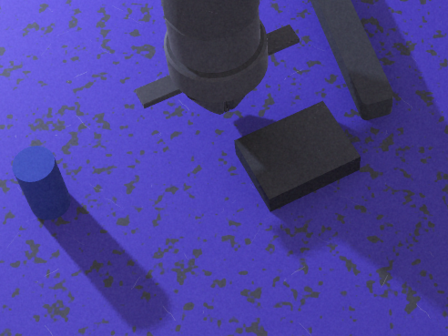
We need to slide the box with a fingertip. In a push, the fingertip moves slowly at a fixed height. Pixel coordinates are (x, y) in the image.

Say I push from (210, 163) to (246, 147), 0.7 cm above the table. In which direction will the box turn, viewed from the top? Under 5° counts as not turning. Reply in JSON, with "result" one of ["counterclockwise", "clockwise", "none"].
{"result": "clockwise"}
